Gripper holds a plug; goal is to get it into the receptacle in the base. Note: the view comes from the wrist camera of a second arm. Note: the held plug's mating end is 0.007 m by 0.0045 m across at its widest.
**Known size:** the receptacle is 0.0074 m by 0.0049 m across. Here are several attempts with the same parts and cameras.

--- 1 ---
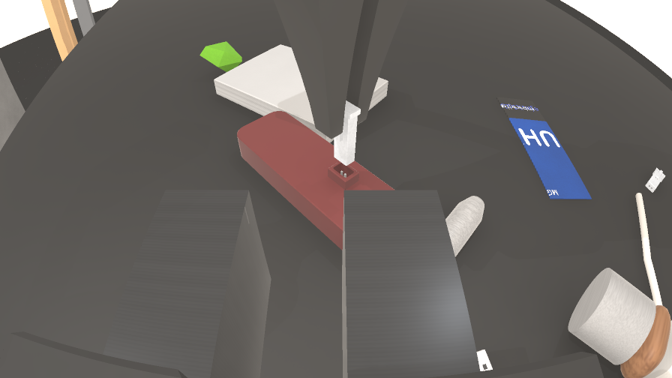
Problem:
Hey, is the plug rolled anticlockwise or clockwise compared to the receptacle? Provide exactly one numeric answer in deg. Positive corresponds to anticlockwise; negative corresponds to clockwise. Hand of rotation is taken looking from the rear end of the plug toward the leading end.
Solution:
0
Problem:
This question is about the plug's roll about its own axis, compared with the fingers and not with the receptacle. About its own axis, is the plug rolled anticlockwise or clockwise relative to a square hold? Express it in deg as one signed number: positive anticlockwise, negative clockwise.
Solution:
0
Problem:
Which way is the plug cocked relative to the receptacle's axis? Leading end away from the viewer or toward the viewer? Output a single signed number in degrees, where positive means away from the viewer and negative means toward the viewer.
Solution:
0
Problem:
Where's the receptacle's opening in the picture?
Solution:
(343, 170)
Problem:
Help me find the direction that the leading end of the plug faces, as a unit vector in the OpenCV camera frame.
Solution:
[-0.02, 0.68, 0.74]

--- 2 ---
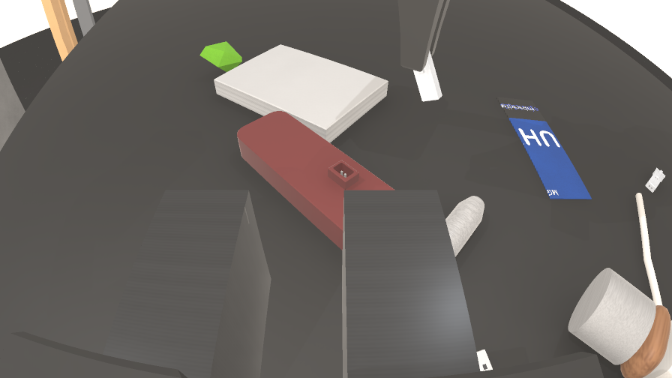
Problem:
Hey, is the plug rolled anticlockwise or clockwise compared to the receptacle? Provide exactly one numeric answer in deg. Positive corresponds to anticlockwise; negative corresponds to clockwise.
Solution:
+14
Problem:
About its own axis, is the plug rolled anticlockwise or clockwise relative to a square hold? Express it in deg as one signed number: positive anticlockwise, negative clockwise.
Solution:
-4
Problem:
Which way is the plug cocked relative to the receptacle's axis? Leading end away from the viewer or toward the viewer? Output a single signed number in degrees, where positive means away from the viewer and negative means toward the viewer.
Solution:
-18
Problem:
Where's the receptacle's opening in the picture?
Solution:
(343, 170)
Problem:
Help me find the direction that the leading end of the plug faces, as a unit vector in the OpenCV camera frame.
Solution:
[0.33, 0.85, 0.40]

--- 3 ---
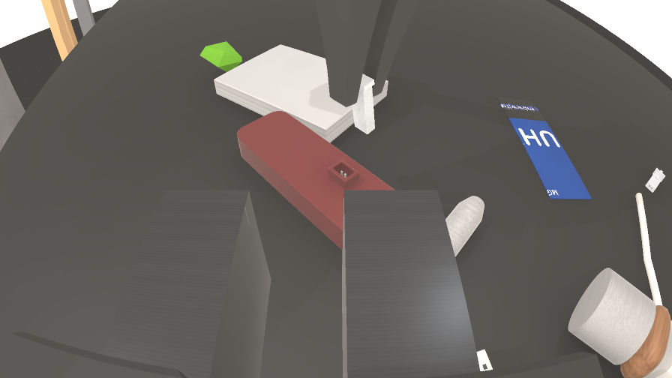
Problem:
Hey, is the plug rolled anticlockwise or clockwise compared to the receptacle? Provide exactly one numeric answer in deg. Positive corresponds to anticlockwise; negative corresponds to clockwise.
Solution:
0
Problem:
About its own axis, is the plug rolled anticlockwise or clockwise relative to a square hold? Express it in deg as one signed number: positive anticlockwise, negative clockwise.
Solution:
0
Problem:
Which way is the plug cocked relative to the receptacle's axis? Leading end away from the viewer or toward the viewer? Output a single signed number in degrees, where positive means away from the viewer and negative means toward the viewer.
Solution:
+9
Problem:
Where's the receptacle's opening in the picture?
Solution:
(343, 170)
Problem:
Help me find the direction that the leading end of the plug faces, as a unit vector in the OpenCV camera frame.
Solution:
[0.13, 0.56, 0.82]

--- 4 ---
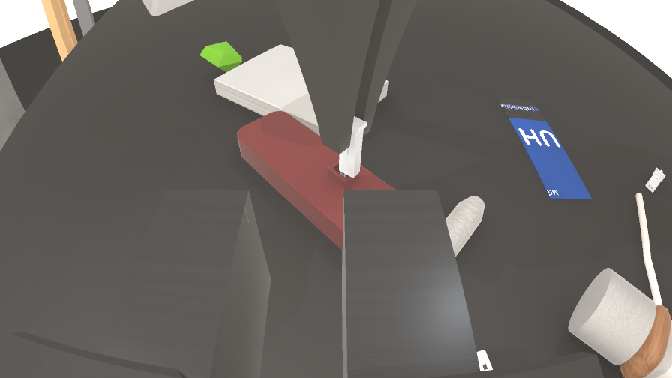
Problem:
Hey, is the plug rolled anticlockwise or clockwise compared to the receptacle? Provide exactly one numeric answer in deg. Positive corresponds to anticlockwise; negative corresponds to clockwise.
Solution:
+9
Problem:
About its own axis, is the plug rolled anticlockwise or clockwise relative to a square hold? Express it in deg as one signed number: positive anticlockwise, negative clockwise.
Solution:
+2
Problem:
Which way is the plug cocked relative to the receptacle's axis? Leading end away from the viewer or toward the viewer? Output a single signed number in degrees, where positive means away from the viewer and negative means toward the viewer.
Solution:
0
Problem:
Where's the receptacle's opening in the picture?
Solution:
(343, 170)
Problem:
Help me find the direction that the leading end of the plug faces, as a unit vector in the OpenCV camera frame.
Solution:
[-0.02, 0.68, 0.74]

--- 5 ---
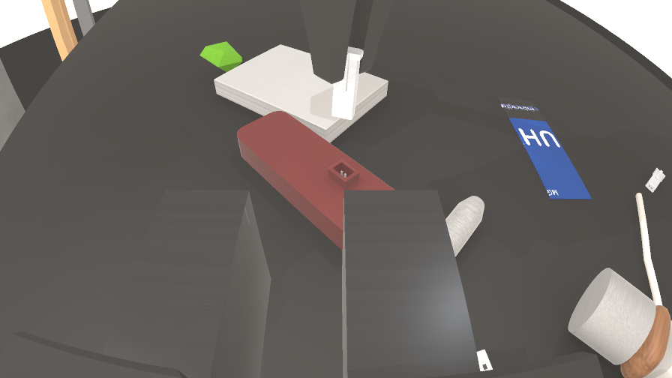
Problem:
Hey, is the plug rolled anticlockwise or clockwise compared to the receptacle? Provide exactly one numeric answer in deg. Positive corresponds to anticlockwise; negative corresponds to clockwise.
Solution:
+30
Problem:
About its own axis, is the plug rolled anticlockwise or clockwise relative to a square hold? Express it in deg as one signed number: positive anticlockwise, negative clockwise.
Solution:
+30
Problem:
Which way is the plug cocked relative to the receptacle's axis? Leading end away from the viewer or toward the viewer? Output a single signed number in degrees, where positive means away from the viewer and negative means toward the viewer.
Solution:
-3
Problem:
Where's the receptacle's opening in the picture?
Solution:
(343, 170)
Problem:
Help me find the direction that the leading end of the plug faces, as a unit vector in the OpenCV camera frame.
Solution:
[-0.06, 0.71, 0.70]

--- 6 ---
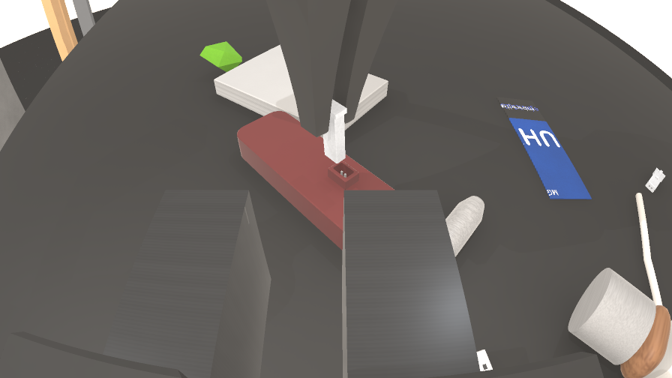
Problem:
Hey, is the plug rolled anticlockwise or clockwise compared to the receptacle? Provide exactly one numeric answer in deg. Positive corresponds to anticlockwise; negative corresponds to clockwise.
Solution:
0
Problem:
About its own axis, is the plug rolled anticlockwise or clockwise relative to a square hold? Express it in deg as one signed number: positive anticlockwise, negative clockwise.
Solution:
0
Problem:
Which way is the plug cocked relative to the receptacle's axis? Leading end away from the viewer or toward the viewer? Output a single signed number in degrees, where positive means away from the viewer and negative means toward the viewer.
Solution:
+4
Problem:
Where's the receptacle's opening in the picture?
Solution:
(343, 170)
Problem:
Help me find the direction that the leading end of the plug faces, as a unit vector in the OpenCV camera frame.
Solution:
[0.04, 0.62, 0.78]

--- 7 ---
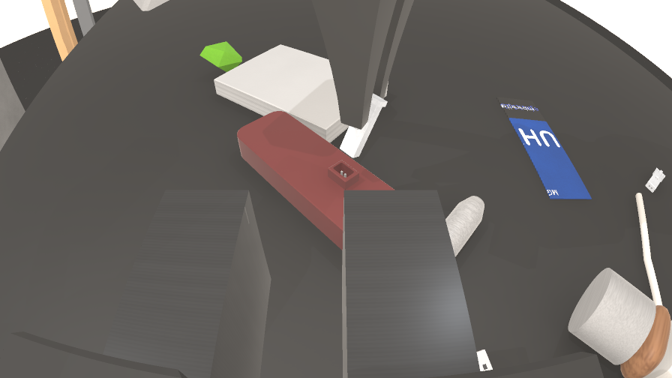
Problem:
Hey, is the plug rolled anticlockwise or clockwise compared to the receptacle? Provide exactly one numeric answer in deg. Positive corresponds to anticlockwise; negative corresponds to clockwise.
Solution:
+5
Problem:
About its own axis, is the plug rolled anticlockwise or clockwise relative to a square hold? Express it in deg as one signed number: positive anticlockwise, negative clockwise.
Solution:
-17
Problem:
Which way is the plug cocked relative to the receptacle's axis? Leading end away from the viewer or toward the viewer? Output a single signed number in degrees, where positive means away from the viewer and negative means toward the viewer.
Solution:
-17
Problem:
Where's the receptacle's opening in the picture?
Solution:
(343, 170)
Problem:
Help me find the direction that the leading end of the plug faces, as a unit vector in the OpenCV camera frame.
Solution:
[-0.36, 0.79, 0.49]

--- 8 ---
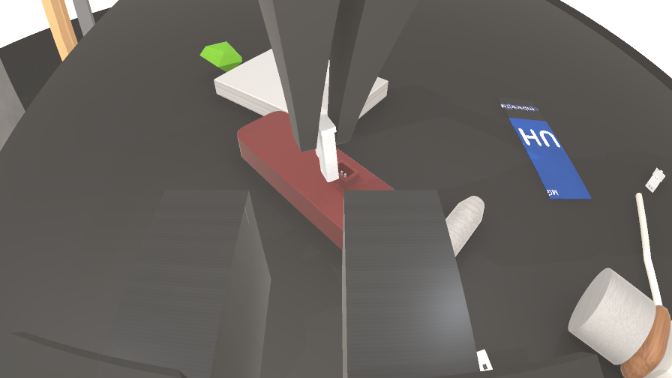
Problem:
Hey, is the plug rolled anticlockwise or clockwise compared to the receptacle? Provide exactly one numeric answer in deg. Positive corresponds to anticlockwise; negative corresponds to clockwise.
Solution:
-19
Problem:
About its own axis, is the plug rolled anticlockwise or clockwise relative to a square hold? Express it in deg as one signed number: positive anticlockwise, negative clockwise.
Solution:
0
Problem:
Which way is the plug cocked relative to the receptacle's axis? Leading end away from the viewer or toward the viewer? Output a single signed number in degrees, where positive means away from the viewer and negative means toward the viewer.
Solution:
0
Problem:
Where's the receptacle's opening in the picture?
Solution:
(343, 170)
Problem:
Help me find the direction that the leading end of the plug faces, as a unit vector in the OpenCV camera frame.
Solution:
[0.08, 0.68, 0.73]
